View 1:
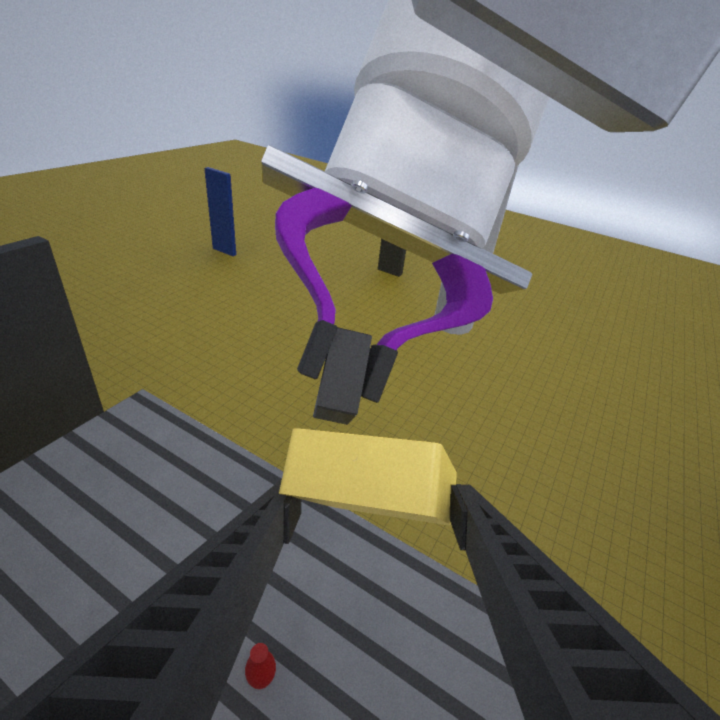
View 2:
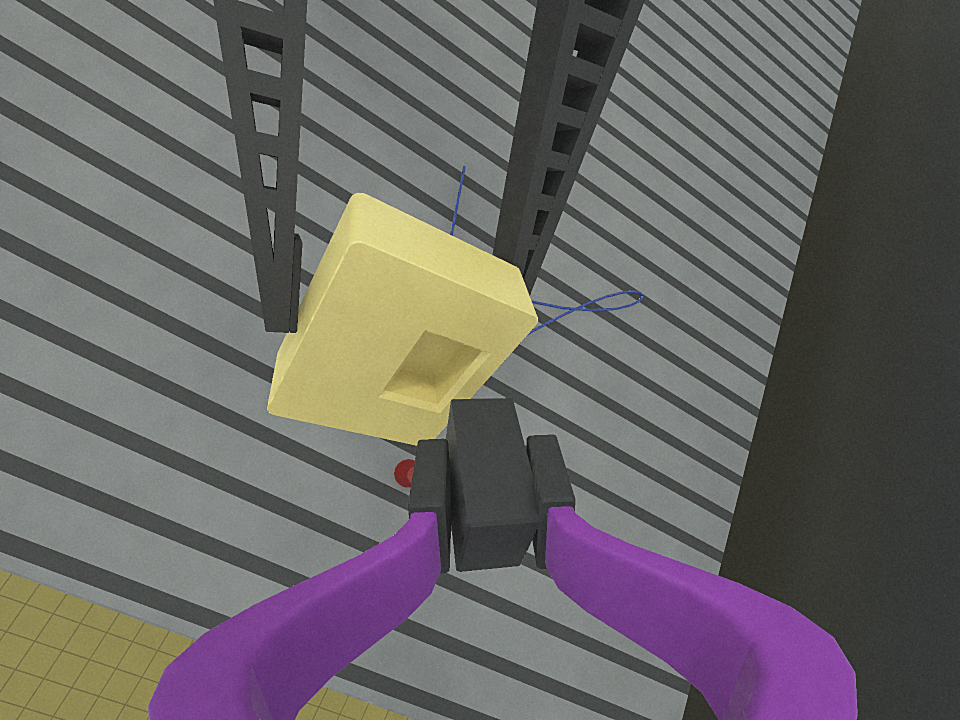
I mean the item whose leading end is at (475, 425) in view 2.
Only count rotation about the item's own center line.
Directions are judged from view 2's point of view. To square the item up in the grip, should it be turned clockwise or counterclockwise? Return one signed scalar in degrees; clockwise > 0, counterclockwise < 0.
-8.6
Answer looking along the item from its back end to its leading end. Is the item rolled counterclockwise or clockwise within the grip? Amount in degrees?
clockwise, 8.6 degrees
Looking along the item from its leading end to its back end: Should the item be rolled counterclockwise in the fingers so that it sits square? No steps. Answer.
no
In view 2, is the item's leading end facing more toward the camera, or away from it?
away
